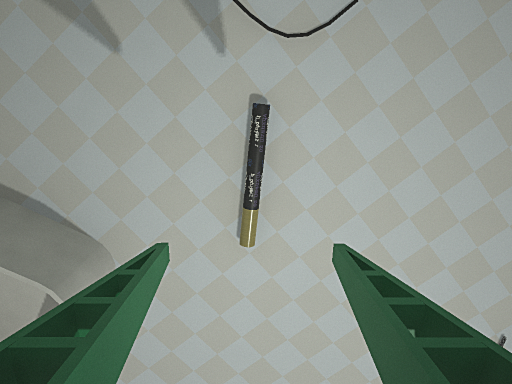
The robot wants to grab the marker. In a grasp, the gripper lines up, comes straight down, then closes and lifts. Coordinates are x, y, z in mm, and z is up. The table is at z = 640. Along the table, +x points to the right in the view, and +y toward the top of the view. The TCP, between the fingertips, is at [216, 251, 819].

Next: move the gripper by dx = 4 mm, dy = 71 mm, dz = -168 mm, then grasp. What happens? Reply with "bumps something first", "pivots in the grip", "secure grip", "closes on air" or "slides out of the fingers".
closes on air
